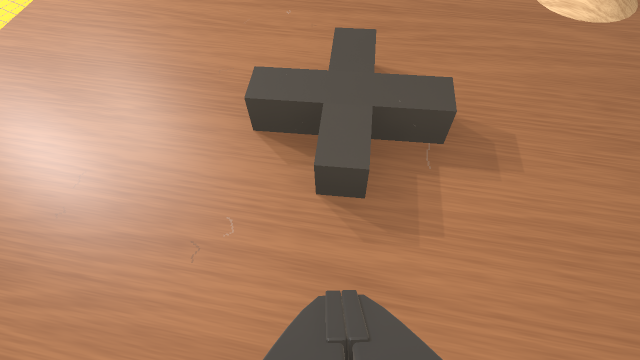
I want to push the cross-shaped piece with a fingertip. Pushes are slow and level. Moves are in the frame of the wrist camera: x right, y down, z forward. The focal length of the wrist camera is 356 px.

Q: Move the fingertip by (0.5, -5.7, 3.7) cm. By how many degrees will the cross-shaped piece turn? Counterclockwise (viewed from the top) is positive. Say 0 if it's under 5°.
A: 0
